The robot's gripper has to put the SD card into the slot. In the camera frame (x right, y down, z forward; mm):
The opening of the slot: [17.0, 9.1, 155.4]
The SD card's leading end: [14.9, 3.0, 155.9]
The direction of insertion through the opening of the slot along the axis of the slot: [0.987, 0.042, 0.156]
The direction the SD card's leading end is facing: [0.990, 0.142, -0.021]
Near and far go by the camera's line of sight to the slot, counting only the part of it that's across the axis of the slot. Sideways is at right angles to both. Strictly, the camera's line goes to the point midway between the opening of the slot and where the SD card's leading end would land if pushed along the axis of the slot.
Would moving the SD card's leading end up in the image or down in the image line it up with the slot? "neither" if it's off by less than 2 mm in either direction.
down
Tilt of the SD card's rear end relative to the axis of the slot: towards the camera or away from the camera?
away
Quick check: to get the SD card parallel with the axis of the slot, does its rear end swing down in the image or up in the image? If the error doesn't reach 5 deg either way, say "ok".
down
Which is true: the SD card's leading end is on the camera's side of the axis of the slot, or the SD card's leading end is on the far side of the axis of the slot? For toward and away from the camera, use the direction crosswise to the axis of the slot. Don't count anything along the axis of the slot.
far side
